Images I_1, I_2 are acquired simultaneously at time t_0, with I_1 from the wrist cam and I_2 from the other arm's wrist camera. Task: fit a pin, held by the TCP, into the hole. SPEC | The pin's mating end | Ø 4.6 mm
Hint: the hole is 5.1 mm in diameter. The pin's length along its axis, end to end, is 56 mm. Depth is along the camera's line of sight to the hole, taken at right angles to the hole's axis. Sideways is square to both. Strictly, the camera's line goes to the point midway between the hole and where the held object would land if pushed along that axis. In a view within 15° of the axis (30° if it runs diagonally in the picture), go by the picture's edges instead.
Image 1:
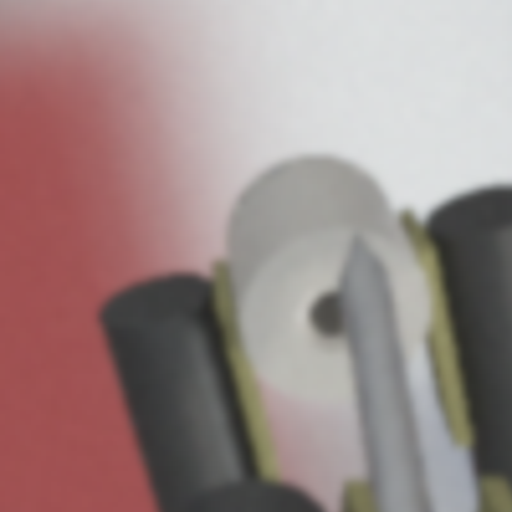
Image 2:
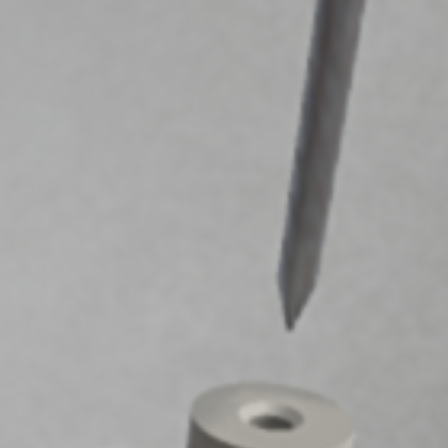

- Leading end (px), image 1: (356, 236)
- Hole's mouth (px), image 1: (335, 317)
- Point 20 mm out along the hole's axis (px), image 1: (361, 403)
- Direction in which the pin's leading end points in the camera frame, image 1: [0.06, -0.71, 0.70]
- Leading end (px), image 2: (289, 329)
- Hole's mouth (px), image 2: (271, 416)
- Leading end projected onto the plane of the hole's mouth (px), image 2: (281, 379)
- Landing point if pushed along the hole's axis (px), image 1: (348, 213)

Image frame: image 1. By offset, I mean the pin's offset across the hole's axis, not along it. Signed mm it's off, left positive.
-4.3 mm

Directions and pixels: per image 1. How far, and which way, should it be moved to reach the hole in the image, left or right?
4.3 mm left

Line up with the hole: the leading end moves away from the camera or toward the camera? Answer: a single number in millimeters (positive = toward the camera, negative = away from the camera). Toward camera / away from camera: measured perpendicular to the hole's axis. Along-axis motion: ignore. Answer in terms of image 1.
-9.7

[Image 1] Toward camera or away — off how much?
9.7 mm toward the camera.

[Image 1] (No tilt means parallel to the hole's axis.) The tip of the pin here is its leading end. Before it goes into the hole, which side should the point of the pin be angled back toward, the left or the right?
It should be angled back toward the left.

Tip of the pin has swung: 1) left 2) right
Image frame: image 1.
2

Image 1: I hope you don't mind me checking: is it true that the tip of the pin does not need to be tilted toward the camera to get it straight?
Yes

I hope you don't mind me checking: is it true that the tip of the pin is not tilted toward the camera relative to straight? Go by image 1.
No
